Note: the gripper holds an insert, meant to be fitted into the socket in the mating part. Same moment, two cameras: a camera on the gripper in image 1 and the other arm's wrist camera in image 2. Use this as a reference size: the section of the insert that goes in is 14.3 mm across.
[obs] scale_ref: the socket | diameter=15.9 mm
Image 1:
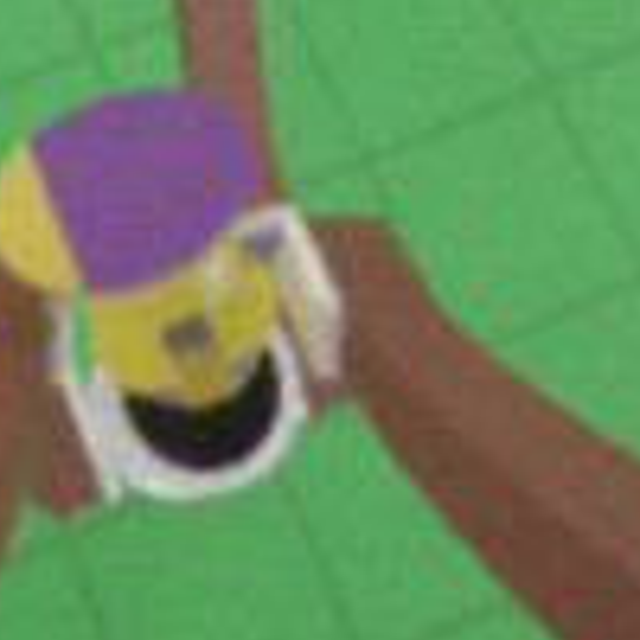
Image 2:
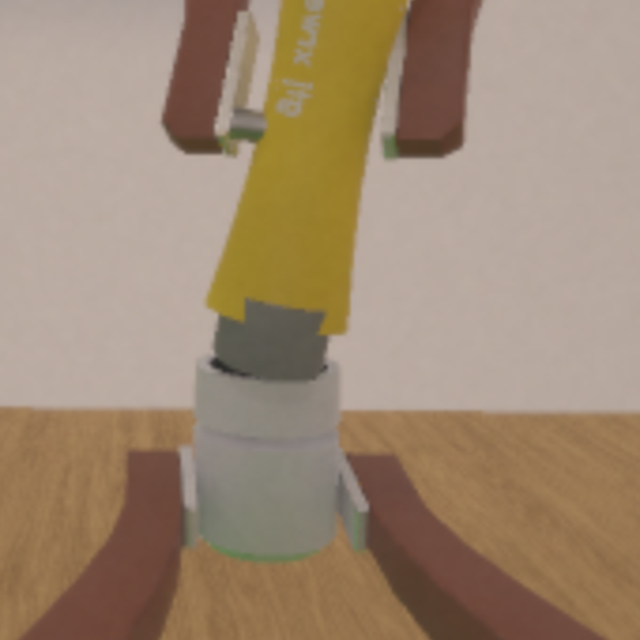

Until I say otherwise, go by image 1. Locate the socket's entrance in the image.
[201, 387]

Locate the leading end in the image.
[189, 329]

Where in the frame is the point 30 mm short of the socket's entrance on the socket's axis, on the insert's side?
[247, 357]

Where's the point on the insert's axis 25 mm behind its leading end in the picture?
[167, 283]

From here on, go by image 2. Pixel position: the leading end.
[266, 362]

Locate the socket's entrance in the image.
[267, 364]

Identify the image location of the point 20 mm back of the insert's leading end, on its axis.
[298, 211]

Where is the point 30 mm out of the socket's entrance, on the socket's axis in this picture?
[273, 138]

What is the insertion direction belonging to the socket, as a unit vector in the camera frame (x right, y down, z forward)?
[-0.01, 1.00, 0.09]

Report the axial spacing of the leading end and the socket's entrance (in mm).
1

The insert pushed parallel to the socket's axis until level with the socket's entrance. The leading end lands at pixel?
[265, 373]

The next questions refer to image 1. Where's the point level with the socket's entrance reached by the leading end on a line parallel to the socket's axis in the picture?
[187, 331]

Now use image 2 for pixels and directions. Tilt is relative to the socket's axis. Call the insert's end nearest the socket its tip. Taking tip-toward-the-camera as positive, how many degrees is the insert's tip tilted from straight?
-5 degrees

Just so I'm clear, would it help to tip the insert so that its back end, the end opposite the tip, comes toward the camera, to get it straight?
No

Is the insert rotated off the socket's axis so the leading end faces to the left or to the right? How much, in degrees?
10° left

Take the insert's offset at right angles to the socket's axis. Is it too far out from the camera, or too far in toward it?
Too far in toward the camera, 5 mm.

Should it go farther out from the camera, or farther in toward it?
Farther out from the camera, 5 mm.
